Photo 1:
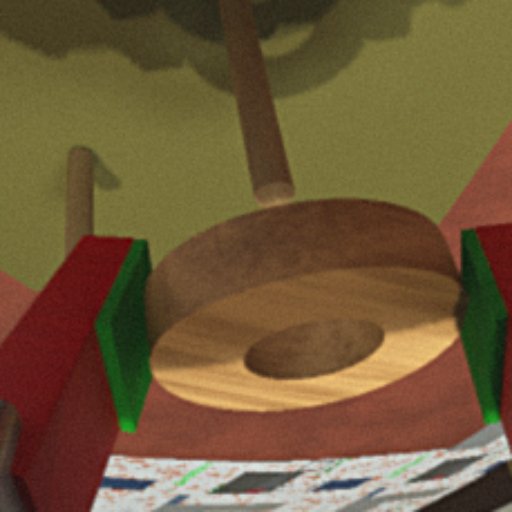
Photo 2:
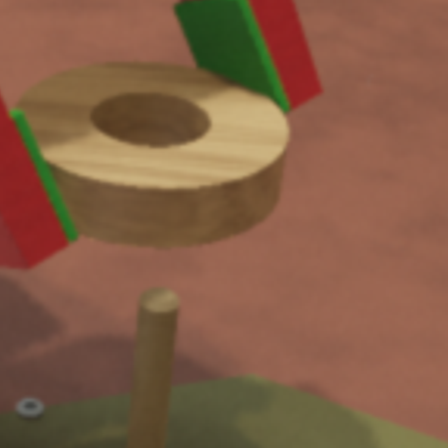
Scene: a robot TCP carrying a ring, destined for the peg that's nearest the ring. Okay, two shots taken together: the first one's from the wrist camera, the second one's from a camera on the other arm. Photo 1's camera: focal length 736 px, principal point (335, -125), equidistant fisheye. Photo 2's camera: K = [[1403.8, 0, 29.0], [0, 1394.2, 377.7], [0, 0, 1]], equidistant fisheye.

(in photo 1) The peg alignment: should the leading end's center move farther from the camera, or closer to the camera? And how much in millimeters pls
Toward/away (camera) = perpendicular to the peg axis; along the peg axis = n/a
farther, 4.8 mm
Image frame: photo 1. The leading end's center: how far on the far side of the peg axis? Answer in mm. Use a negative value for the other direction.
-4.8
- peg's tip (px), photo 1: (276, 200)
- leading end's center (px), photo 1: (298, 287)
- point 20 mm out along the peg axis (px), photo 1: (302, 313)
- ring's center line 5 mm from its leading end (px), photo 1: (306, 319)
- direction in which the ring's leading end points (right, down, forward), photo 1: [-0.23, -0.46, 0.86]
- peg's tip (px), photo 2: (159, 294)
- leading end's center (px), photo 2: (147, 177)
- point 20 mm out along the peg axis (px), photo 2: (169, 181)
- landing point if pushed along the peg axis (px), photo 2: (139, 280)
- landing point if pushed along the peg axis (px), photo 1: (274, 181)
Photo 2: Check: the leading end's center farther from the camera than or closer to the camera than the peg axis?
farther
